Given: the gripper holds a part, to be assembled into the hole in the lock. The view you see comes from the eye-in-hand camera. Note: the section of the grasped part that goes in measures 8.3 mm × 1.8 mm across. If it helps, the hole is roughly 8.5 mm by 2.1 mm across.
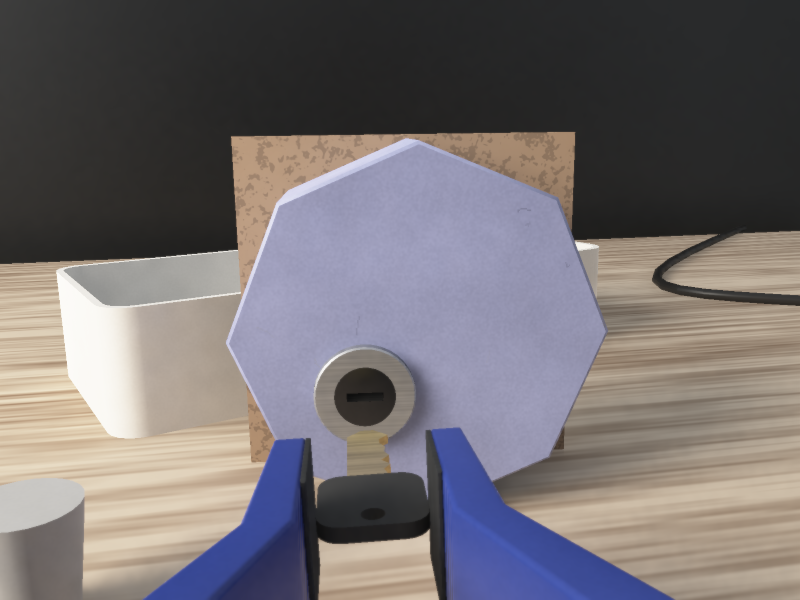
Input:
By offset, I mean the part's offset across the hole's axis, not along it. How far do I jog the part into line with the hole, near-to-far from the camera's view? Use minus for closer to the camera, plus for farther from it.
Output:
-1.4 mm
